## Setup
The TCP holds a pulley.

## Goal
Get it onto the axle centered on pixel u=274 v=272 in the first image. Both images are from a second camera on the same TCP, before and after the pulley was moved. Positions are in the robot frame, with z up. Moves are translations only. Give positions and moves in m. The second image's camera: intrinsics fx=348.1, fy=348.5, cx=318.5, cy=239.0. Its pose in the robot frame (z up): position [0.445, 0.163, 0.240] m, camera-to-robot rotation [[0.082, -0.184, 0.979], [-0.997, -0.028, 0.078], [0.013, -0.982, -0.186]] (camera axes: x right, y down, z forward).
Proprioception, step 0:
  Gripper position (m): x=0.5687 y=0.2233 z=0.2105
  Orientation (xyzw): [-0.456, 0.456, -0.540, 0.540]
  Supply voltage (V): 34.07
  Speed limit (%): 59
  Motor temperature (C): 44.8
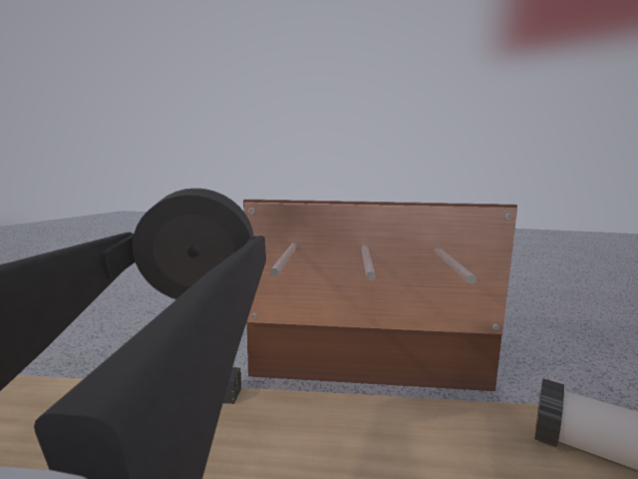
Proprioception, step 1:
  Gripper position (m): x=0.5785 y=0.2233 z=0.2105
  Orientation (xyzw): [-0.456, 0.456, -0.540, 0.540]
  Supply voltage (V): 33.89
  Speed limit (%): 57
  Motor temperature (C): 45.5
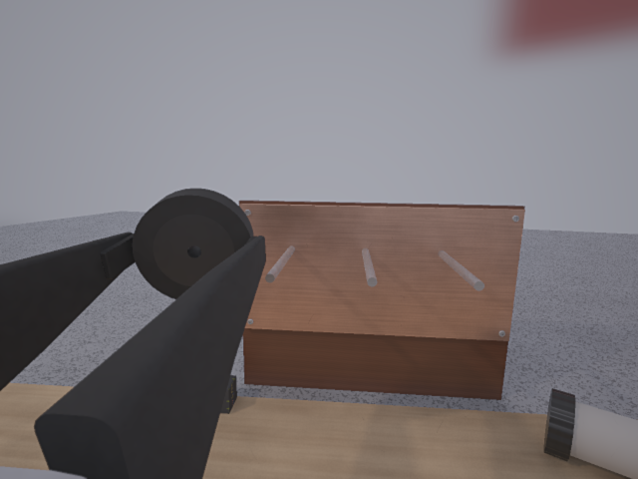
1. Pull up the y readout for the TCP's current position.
0.2233
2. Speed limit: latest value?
57%
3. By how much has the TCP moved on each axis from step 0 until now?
x=0.0098 y=0.0000 z=0.0000
